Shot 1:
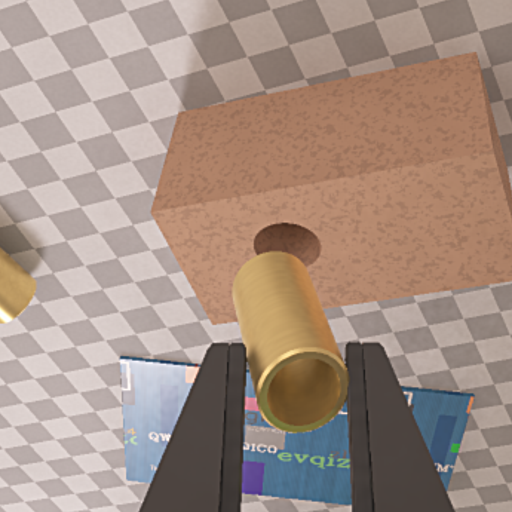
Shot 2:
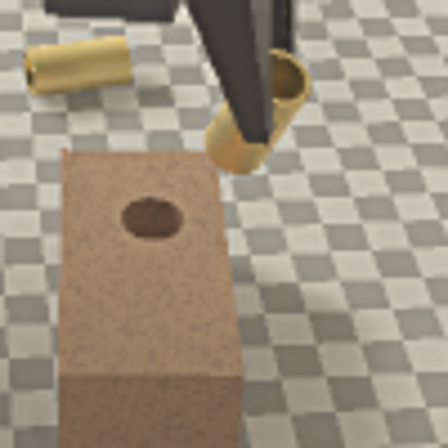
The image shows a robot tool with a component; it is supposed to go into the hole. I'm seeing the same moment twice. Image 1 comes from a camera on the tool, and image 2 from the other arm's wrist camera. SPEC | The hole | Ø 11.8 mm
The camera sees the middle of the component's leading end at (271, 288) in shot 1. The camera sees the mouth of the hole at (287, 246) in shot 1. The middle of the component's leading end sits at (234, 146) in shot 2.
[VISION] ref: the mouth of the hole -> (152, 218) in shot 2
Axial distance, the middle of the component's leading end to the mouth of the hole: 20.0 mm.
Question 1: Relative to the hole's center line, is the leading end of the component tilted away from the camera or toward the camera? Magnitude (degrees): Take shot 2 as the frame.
20° away
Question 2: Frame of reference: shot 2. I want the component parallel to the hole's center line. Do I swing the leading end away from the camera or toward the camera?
toward
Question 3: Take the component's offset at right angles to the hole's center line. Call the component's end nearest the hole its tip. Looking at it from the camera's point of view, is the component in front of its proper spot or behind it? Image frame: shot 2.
front
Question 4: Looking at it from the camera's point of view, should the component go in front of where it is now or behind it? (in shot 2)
behind
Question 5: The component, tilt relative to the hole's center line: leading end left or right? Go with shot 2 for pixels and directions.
left
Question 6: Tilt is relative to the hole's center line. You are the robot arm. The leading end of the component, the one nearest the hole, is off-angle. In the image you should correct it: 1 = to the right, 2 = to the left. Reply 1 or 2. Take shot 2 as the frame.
1
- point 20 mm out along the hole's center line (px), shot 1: (276, 350)
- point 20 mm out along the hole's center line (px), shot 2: (156, 132)
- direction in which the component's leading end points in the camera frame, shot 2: [-0.24, 0.63, 0.74]
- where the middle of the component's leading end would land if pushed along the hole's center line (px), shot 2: (228, 233)
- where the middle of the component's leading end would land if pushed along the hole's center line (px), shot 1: (283, 186)
